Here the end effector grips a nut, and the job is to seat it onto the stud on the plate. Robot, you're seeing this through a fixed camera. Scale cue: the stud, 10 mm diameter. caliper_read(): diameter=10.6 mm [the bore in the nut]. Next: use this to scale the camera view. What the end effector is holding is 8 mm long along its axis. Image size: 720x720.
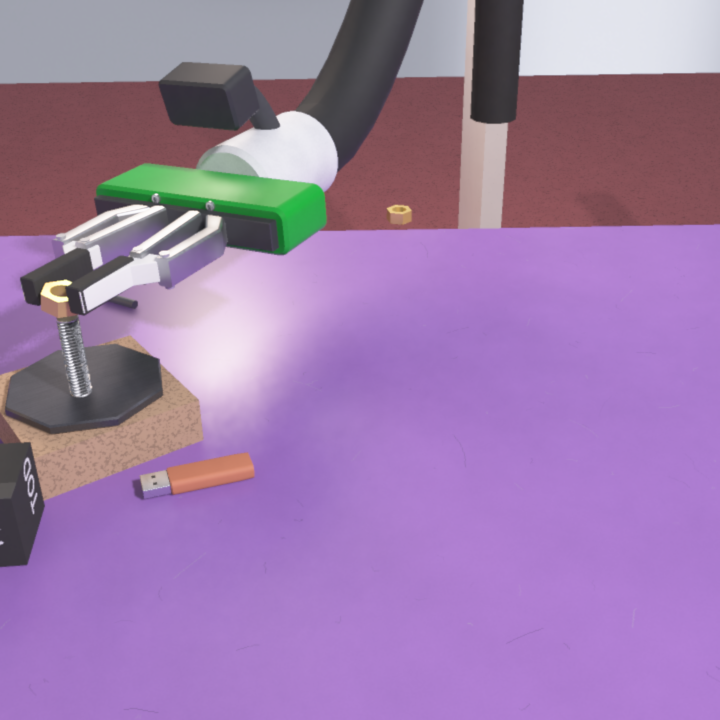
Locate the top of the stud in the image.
(67,317)
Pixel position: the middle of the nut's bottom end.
(62,307)
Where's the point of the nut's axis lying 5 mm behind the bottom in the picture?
(62,297)
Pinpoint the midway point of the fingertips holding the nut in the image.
(51,296)
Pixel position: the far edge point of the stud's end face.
(66,312)
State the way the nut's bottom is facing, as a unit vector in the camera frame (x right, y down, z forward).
[-0.18, 0.81, 0.55]
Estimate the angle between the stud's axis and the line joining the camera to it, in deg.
64
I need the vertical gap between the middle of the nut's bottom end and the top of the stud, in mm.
4.4
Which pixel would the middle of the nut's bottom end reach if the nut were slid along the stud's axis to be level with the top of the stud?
(63,316)
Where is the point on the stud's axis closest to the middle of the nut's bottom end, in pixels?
(65,308)
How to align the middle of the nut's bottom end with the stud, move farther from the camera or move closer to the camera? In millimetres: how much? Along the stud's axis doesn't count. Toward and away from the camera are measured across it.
1.3 mm closer
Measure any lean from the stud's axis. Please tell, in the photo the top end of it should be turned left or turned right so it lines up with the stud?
left
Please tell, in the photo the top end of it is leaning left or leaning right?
right
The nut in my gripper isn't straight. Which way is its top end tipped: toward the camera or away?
Toward the camera.
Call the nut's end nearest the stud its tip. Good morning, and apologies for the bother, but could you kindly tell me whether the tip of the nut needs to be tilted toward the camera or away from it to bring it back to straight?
Toward
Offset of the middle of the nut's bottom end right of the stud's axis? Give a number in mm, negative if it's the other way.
-1.4
